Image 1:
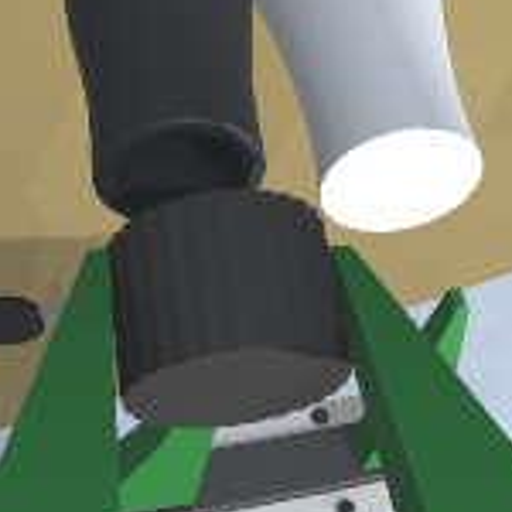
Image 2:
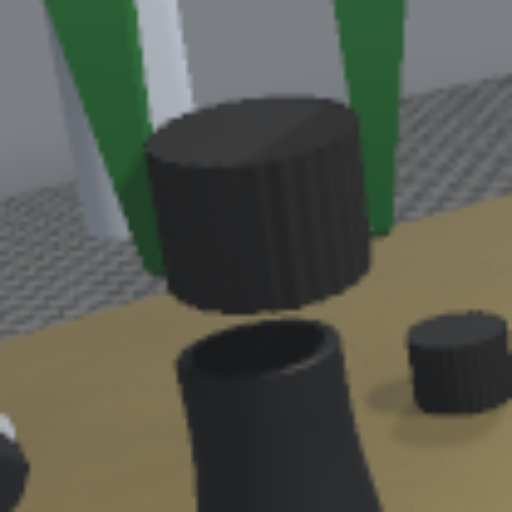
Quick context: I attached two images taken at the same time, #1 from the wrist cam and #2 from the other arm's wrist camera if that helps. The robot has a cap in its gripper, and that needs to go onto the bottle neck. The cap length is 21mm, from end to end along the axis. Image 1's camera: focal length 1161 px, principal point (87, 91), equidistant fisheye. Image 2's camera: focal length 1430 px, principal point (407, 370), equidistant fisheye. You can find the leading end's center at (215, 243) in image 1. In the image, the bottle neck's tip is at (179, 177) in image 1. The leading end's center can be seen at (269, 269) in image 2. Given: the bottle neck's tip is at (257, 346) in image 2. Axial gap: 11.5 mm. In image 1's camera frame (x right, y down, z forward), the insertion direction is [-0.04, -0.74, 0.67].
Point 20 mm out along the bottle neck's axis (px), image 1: (193, 297)

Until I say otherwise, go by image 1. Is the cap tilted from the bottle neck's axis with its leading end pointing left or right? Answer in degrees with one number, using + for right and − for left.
-1
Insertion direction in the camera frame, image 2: [0.13, 0.92, 0.36]
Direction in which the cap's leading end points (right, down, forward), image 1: [-0.09, -0.82, 0.57]
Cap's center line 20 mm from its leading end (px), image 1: (236, 380)
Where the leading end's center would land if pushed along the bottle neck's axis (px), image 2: (282, 343)
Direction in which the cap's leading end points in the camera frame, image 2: [0.09, 0.88, 0.47]
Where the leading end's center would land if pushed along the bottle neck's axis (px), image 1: (206, 177)
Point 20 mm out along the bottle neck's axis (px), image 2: (233, 216)

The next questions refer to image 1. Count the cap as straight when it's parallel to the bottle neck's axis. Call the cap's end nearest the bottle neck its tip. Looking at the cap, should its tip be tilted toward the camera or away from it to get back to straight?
away

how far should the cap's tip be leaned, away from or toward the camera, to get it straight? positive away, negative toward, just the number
+7°
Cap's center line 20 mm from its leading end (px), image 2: (251, 138)

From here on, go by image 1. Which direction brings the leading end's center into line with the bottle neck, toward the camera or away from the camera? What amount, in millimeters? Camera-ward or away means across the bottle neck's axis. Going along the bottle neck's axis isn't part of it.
Toward, 1 mm
